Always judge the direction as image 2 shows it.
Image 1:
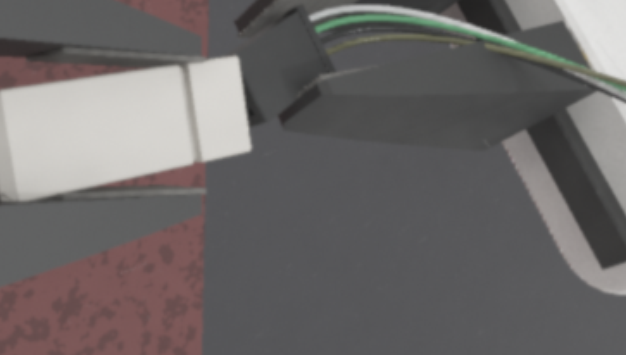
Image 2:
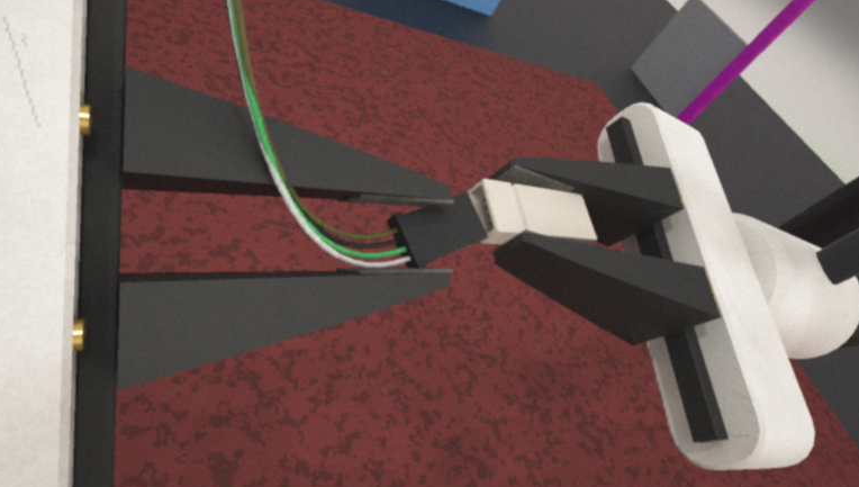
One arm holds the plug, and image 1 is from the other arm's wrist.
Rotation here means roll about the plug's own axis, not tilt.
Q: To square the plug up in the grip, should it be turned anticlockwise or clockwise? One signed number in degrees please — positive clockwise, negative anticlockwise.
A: 16

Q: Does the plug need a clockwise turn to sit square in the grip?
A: Yes
